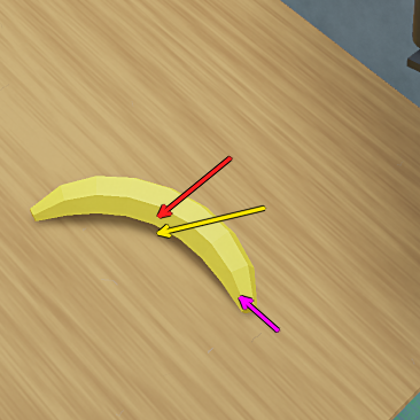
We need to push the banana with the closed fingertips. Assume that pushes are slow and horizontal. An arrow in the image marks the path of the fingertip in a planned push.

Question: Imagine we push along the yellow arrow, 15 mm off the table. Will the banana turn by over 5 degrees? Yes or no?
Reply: Yes
